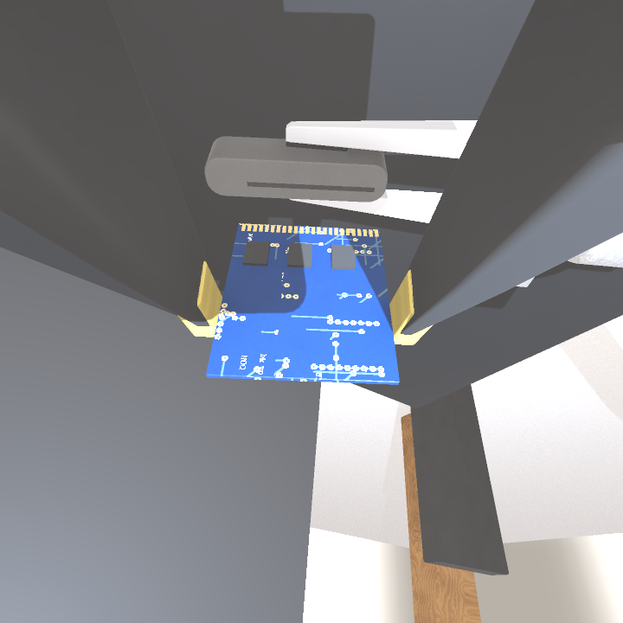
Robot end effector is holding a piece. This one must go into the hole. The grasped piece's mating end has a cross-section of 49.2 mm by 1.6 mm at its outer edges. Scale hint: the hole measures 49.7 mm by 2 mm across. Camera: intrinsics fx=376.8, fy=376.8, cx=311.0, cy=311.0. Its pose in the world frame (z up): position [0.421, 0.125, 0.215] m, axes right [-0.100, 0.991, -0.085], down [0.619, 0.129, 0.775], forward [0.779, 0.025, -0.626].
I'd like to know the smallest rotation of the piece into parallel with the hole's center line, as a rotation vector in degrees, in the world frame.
[0, 0, 0]
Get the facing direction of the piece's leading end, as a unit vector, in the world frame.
[-0.02, -0.06, -1.00]
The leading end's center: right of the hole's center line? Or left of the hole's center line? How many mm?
0.0 mm
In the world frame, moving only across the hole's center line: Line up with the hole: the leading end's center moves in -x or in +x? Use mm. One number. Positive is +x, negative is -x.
0.0
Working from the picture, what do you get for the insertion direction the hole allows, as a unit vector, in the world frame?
[-0.02, -0.06, -1.00]
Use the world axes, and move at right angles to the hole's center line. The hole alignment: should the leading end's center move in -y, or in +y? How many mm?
0.0 mm
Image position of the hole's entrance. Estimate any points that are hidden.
[310, 187]
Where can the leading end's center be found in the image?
[309, 227]
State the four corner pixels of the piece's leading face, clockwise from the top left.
[240, 223], [378, 229], [377, 232], [240, 226]
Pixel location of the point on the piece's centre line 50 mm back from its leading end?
[304, 349]
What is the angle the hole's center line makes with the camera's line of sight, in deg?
34°
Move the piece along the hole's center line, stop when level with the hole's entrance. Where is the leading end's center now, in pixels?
[310, 187]
